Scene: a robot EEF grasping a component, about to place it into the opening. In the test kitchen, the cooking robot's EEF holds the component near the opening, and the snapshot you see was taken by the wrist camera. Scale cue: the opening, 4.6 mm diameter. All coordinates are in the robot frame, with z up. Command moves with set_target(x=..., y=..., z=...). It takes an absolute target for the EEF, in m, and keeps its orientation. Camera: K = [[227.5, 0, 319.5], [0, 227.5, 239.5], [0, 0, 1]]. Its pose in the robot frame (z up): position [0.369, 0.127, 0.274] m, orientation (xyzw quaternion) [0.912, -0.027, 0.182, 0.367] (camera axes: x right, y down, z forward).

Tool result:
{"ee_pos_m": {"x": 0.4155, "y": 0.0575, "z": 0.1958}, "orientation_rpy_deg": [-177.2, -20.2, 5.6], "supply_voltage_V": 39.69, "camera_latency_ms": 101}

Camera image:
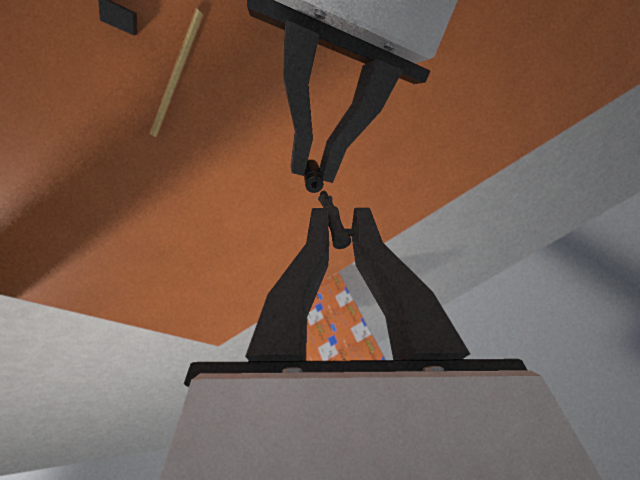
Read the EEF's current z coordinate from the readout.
0.1958 m

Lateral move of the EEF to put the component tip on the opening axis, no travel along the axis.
set_target(x=0.4116, y=0.0577, z=0.1949)

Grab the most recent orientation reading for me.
[-177.2, -20.2, 5.6]

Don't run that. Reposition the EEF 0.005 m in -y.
set_target(x=0.4155, y=0.0525, z=0.1958)
